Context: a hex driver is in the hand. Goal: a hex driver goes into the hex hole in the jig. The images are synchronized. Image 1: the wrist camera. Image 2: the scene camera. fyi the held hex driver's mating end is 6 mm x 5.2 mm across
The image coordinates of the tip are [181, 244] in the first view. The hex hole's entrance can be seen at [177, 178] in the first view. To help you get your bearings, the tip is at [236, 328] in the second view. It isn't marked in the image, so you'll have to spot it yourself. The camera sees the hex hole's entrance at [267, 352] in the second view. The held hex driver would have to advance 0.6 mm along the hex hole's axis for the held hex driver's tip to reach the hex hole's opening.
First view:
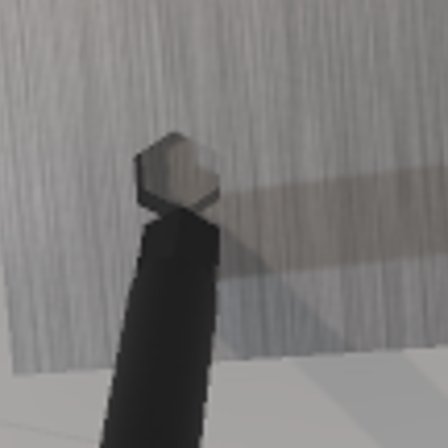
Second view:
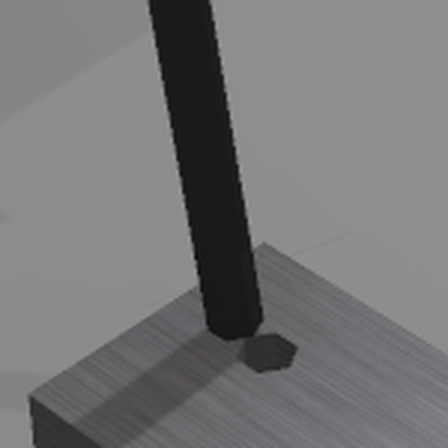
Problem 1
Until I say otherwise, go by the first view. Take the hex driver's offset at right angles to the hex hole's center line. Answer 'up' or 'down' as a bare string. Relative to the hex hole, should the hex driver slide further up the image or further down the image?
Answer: up
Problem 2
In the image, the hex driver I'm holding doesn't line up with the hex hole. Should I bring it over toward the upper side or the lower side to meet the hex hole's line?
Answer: upper
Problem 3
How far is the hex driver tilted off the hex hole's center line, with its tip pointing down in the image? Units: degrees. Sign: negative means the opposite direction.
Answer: -11
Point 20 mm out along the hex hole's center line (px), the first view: [160, 226]
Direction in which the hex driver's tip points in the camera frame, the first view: [0.00, -0.39, 0.92]
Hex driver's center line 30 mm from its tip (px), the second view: [191, 70]
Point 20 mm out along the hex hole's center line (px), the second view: [262, 199]
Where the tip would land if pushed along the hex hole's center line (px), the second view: [236, 332]
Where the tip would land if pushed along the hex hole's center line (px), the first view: [182, 243]
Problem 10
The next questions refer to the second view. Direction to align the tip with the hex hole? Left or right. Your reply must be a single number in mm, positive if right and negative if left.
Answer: 3.1
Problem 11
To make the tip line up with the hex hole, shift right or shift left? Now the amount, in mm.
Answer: Right, 3.1 mm
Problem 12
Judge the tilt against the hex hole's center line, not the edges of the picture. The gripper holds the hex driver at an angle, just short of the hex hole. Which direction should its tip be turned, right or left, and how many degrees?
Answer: Left, 7 degrees
